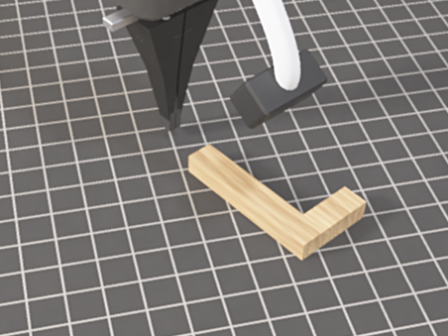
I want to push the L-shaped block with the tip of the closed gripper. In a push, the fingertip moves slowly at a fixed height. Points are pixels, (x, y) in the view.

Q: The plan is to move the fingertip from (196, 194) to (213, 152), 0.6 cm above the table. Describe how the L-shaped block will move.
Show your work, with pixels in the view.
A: In the view, it goes mostly up.
The center of mass is at (274, 203).
The push's line passes left of the center of mass.
Pushing up, left of the center of mass, turns it clockwise.
Answer: It slides, and turns clockwise by about 20° (seen from above).
